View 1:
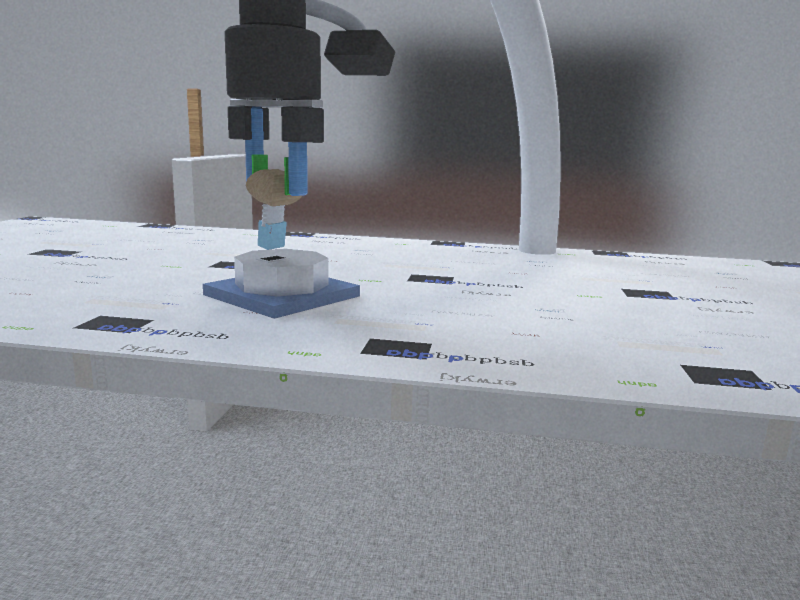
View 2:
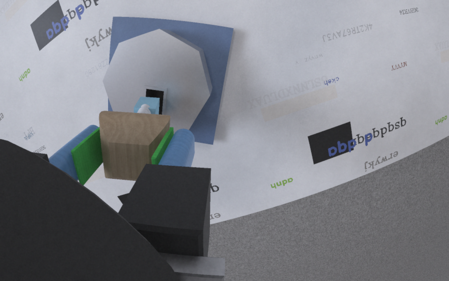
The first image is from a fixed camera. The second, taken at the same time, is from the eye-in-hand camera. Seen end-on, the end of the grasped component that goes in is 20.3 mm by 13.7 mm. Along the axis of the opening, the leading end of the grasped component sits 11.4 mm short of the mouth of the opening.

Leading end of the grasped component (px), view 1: (271, 246)
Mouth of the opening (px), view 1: (272, 258)
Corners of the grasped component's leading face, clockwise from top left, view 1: (258, 245), (274, 242), (283, 246), (267, 250)
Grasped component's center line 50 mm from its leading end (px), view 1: (274, 192)
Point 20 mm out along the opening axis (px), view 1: (272, 236)
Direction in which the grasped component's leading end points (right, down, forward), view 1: [-0.15, 0.91, 0.38]
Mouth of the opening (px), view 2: (153, 103)
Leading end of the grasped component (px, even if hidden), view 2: (149, 110)
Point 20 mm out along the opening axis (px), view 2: (145, 111)
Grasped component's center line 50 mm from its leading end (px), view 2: (136, 143)
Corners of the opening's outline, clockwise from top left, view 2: (146, 88), (163, 91), (161, 117), (144, 114)
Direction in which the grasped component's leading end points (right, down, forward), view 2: [-0.14, -0.46, 0.88]
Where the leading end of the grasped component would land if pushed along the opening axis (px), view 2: (154, 105)
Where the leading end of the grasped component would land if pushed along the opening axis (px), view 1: (271, 258)
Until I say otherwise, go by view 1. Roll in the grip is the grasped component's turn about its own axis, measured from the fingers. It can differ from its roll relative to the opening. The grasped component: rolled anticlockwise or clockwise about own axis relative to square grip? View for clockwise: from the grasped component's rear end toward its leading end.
Clockwise
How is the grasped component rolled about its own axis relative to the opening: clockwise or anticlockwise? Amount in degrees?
Anticlockwise, 1 deg
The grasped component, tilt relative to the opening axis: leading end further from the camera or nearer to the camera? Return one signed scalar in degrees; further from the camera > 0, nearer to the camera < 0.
8
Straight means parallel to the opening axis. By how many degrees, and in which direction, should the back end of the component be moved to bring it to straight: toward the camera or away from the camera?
8°, away from the camera
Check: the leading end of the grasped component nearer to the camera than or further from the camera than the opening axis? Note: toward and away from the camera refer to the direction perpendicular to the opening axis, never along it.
Nearer
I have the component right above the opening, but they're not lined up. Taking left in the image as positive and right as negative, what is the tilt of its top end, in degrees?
-5°
